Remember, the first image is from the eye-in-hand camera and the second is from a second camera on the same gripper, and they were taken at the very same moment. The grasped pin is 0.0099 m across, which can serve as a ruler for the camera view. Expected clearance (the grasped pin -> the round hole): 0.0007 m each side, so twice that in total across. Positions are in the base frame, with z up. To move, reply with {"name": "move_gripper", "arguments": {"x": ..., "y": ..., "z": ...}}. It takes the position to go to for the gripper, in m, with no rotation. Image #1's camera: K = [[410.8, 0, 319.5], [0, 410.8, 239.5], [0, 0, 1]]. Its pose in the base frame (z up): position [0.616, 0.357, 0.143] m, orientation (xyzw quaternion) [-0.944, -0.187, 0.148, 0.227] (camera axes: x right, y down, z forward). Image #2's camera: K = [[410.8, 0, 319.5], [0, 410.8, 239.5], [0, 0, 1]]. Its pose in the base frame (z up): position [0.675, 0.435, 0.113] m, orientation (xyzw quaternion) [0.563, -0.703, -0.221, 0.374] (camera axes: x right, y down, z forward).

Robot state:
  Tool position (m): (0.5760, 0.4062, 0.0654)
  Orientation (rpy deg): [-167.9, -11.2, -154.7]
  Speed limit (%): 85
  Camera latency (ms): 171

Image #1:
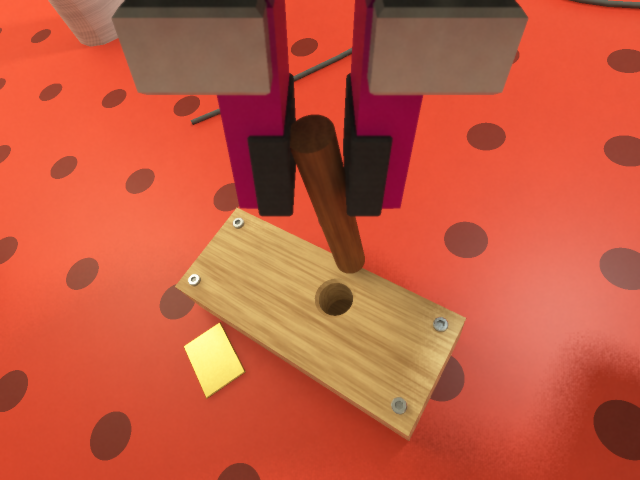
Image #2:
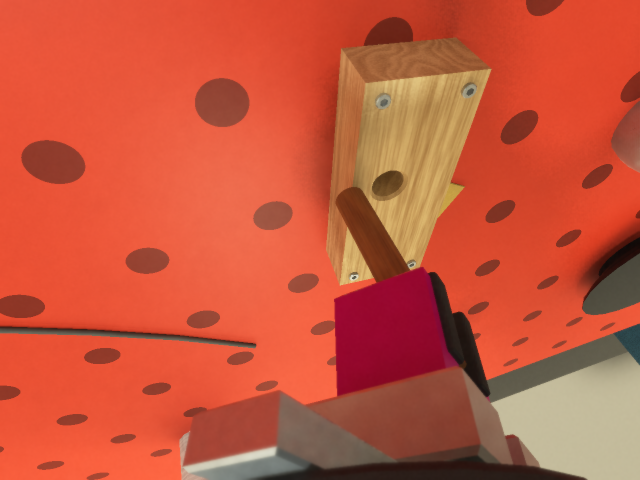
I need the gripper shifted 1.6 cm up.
{"name": "move_gripper", "arguments": {"x": 0.5760, "y": 0.4062, "z": 0.0814}}
